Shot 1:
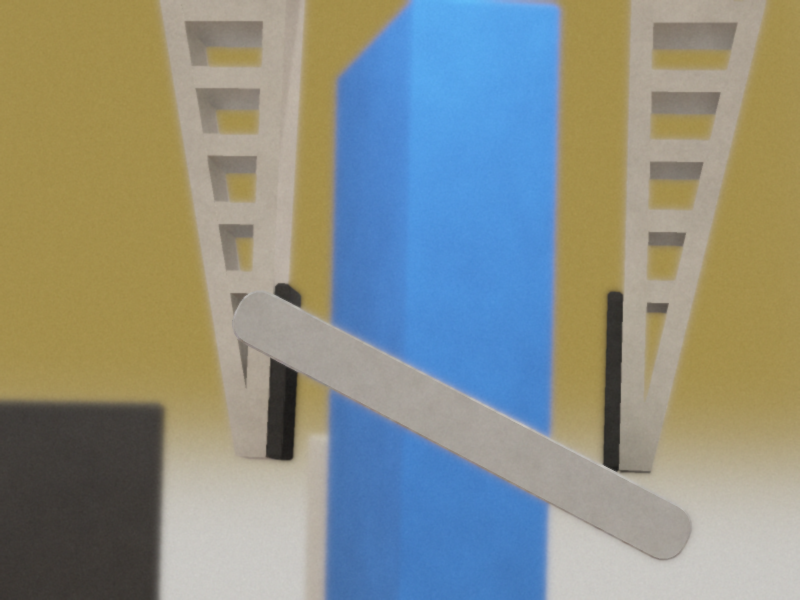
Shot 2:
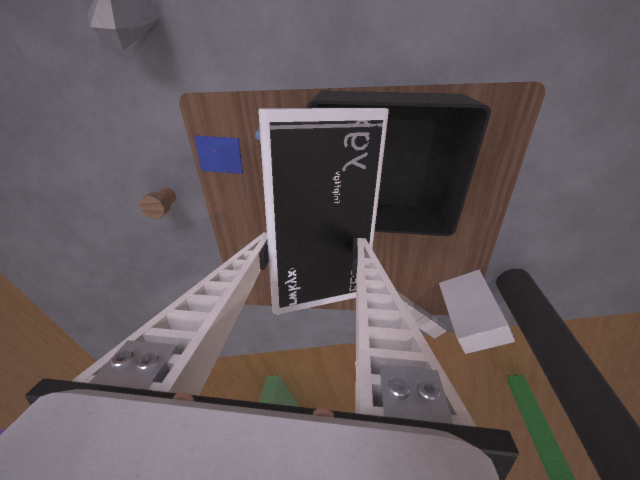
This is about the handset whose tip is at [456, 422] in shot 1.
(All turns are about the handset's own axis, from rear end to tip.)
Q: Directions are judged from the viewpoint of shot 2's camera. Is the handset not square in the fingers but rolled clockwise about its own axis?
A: no
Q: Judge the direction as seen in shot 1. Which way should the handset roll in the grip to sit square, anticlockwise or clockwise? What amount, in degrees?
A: anticlockwise, 25.6°
